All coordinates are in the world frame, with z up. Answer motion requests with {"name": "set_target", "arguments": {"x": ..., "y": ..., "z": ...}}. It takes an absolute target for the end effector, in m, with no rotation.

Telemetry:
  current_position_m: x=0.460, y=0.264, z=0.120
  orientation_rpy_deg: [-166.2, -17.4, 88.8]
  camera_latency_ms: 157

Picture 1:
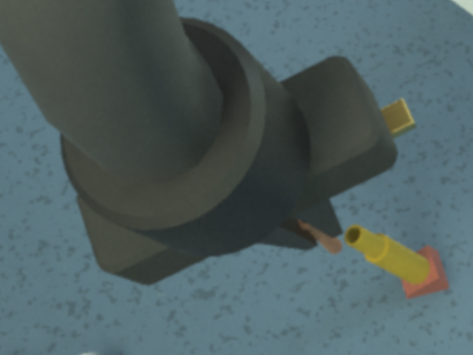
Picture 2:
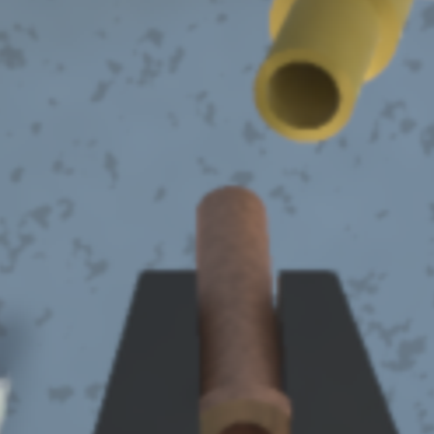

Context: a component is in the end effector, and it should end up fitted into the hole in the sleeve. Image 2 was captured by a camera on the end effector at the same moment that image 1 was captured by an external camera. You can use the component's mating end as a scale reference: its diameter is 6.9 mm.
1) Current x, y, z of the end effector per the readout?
x=0.460, y=0.264, z=0.120
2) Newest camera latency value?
157 ms
